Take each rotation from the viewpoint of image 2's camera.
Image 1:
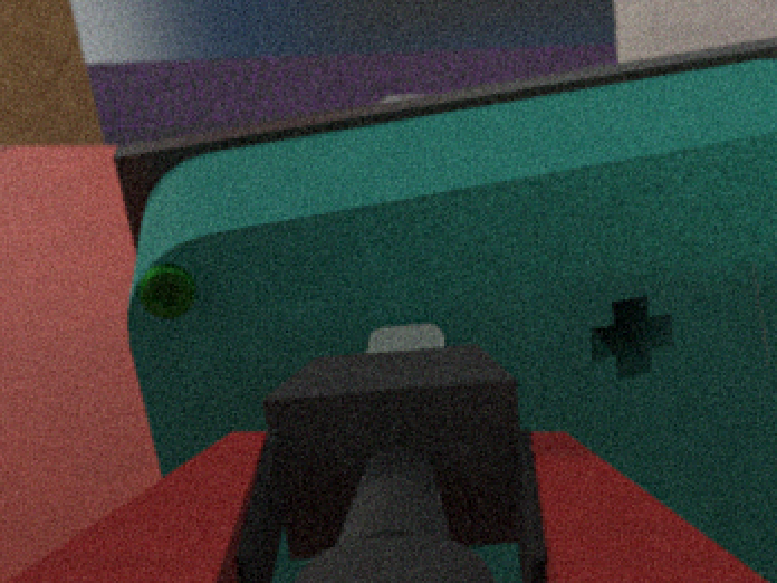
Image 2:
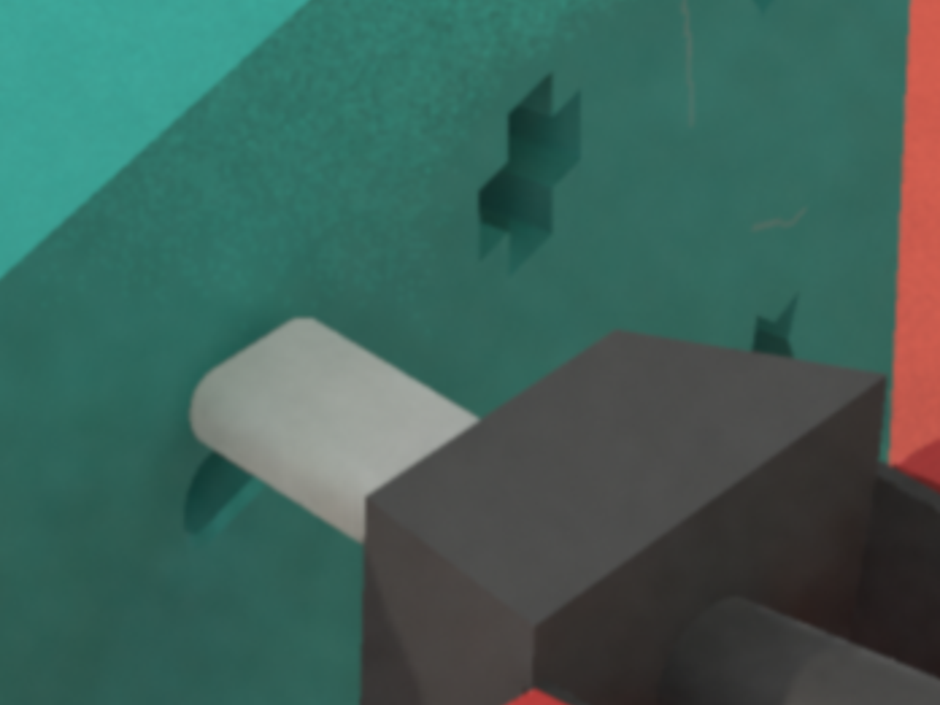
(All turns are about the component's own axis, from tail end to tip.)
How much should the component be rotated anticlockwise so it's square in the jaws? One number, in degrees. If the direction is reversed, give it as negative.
-5
